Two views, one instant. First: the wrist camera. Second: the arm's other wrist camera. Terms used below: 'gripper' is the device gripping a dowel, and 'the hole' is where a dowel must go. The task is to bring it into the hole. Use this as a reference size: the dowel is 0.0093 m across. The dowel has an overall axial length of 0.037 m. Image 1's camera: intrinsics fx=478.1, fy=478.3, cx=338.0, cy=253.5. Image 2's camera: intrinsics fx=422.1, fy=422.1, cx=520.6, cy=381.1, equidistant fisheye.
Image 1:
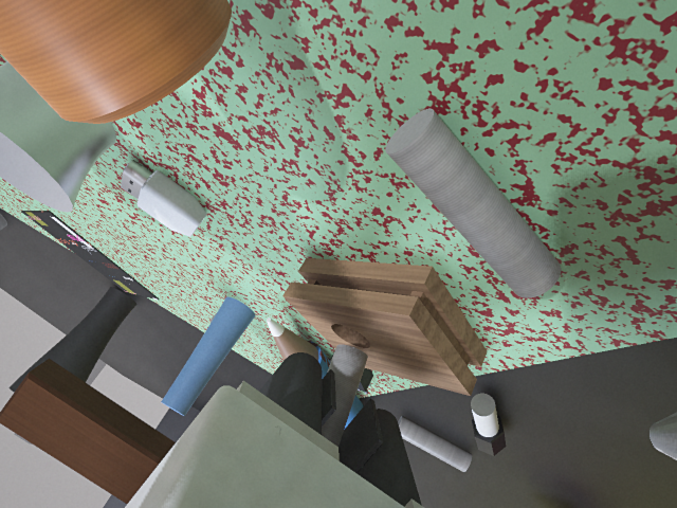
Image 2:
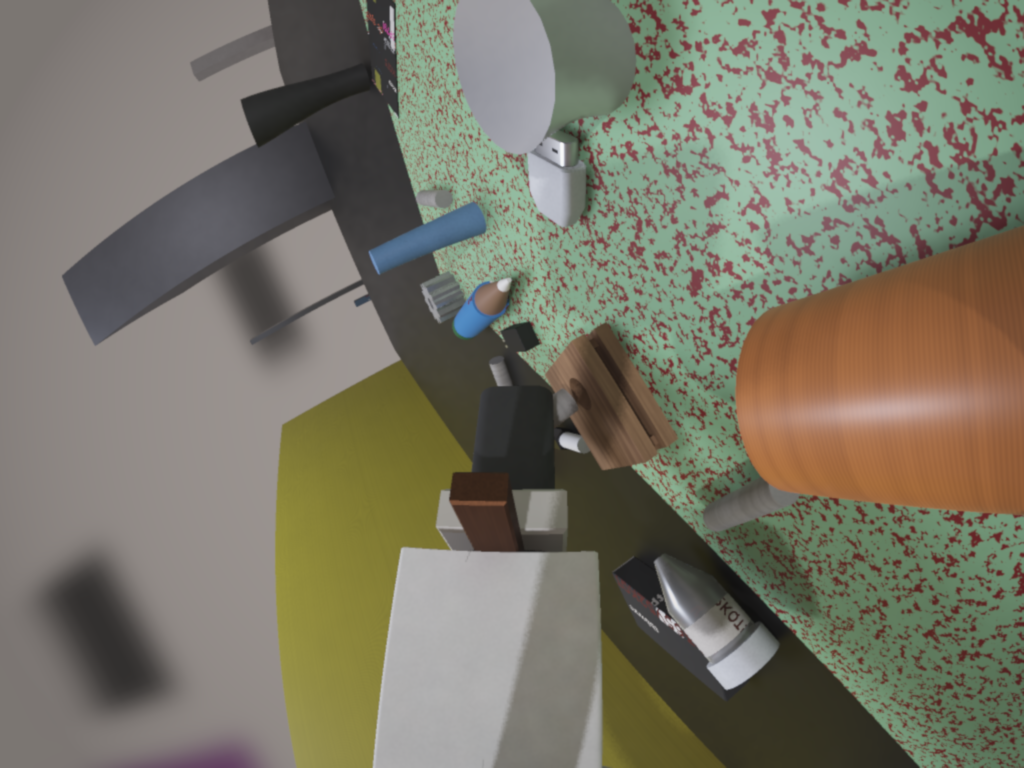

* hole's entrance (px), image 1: [350, 336]
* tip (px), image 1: [352, 351]
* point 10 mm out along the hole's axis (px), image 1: [334, 367]
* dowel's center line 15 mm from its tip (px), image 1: [334, 403]
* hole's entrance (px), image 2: [580, 394]
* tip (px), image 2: [569, 399]
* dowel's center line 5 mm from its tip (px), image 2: [558, 408]
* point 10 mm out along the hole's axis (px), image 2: [555, 408]
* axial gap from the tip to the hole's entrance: 0.0028 m
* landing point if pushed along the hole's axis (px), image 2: [576, 395]
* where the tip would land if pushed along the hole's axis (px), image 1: [356, 343]
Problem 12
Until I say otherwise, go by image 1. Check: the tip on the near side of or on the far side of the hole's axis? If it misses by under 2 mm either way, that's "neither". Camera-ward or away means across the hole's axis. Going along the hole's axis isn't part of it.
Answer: far side
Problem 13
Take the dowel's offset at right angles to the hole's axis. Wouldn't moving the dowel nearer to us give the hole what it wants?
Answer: Yes
